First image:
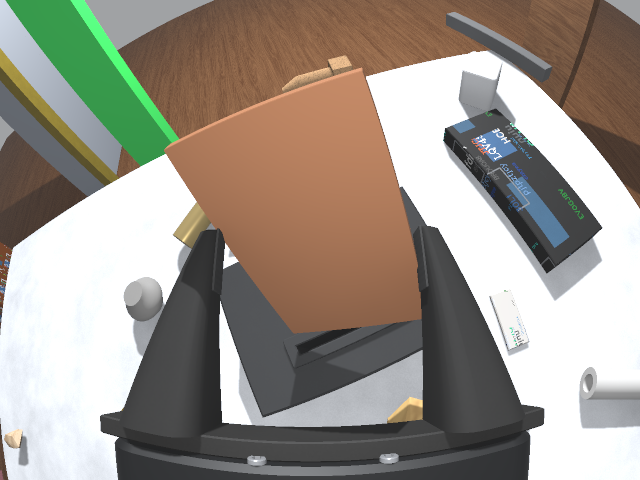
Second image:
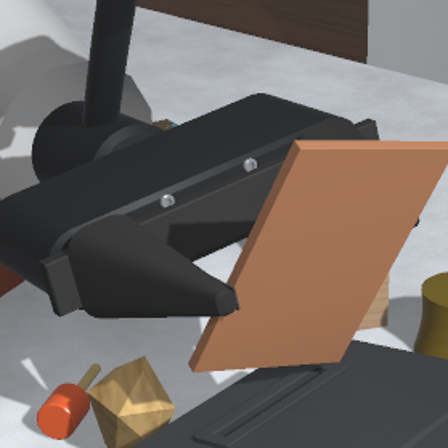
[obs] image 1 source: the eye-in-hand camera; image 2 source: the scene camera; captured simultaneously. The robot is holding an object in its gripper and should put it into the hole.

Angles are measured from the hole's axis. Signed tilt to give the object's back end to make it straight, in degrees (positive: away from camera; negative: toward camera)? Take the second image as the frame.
+19°

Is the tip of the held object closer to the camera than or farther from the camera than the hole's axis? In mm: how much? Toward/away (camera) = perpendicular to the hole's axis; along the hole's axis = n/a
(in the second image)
0.4 mm farther

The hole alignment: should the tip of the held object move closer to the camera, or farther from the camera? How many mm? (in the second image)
0.4 mm closer

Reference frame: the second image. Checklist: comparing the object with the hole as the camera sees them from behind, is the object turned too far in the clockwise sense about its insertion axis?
Yes
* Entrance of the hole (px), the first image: [356, 324]
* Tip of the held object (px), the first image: [357, 323]
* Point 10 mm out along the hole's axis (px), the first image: [355, 322]
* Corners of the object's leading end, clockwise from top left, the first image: [295, 326], [428, 309], [428, 318], [293, 333]
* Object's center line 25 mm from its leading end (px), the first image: [338, 286]
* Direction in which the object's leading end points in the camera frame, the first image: [0.36, 0.72, 0.59]
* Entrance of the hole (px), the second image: [273, 399]
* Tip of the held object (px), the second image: [265, 363]
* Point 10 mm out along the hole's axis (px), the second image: [271, 372]
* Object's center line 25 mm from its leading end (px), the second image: [293, 309]
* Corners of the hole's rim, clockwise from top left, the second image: [214, 432], [318, 365], [328, 367], [225, 435]
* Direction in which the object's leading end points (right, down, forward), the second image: [-0.33, 0.73, 0.59]
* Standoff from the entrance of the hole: 13.2 mm
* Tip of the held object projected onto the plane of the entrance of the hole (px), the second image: [268, 399]
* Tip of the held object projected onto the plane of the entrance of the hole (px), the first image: [359, 326]
